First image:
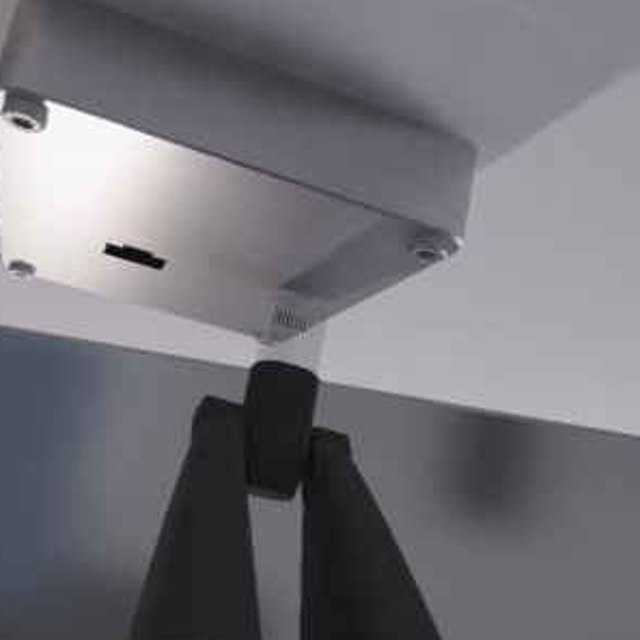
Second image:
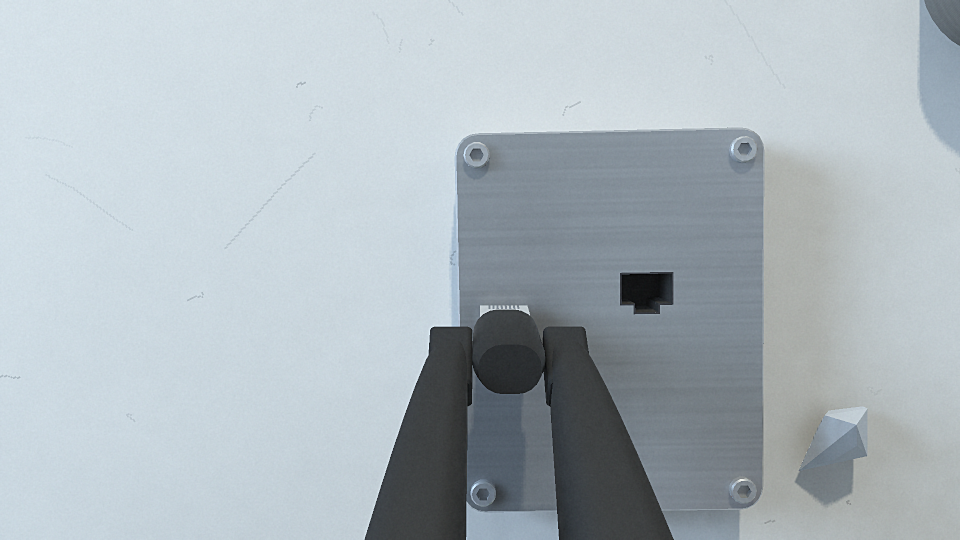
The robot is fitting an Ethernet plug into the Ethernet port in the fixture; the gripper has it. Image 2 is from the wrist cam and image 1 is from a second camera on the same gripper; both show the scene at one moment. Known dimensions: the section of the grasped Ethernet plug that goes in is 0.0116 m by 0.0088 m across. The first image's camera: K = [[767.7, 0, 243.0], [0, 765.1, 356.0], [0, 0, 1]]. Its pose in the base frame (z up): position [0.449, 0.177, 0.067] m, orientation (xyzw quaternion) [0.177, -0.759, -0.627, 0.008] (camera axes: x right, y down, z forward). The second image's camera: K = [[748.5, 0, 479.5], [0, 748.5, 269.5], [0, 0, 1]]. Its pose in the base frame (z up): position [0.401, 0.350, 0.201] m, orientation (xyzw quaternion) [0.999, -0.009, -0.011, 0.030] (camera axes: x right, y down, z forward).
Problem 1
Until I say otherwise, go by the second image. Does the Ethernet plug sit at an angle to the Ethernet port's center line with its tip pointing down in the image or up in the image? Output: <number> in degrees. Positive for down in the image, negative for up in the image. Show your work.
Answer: Tip at (503, 318)
30 mm back along its center line: (507, 353)
If it were straight, that would be at (504, 336)
The difference has a component of 17.0 px down in the image
At about 4.84 px/mm, that's 17.0 / 4.84 = 3.5 mm
Its back end leans asin(3.5 / 30) = 7° that way, so its tip points up in the image
So: -7

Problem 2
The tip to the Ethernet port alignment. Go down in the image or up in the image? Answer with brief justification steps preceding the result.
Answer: Tip at (503, 318), Ethernet port at (646, 288)
Gap along the axis ≈ 2.3 mm
Pushed straight in, it lands at (503, 317)
Its miss has a component of 28.9 px down in the image
Scale that way ≈ 4.03 px/mm
Offset = 28.9 / 4.03 = 7.2 mm
So: Up

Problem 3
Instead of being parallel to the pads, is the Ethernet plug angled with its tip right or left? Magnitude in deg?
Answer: 0°

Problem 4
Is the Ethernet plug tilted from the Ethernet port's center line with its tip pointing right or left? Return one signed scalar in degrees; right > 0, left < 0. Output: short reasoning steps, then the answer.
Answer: Tip at (503, 318)
30 mm back along its center line: (507, 353)
If it were straight, that would be at (504, 336)
The difference has a component of 3.2 px right
At about 4.88 px/mm, that's 3.2 / 4.88 = 0.7 mm
Its back end leans asin(0.7 / 30) = 1° that way, so its tip points left
So: -1

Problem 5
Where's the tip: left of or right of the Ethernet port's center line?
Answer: Left

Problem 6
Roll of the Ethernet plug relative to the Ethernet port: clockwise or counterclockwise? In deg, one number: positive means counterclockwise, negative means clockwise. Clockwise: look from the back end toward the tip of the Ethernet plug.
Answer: -1

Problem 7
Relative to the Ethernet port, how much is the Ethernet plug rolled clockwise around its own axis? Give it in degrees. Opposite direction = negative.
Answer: 1
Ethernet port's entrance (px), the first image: (134, 256)
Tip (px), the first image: (297, 306)
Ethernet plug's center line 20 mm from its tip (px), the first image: (281, 394)
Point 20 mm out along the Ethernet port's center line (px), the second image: (664, 296)
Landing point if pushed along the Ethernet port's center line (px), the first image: (299, 296)
